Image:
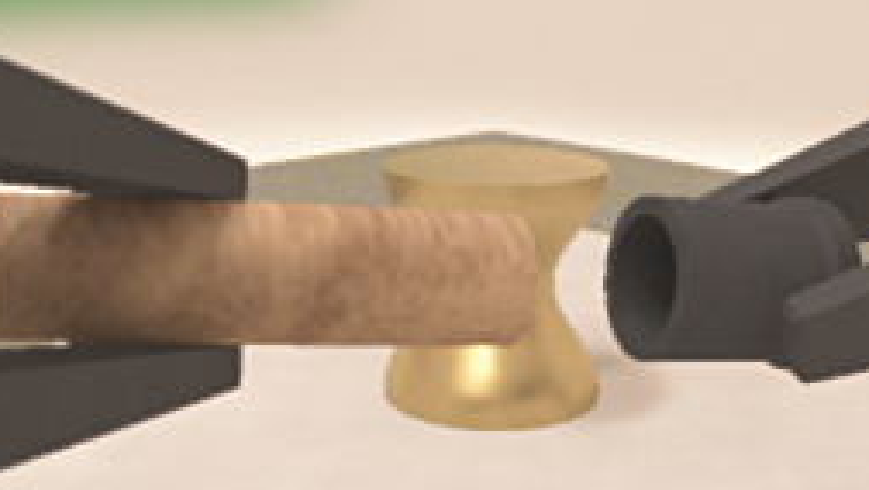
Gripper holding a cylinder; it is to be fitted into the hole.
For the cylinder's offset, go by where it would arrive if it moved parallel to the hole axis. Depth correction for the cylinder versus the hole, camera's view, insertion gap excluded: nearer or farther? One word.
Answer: farther
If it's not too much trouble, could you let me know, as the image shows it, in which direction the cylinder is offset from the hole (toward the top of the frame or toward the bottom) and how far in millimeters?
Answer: Toward the bottom of the frame, 1.1 mm
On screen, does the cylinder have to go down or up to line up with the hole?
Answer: Up
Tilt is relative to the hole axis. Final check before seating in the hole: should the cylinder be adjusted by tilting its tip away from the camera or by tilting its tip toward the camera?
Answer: It should be adjusted by tilting its tip 2° toward the camera.
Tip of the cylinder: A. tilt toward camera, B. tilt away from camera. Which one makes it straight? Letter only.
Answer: A
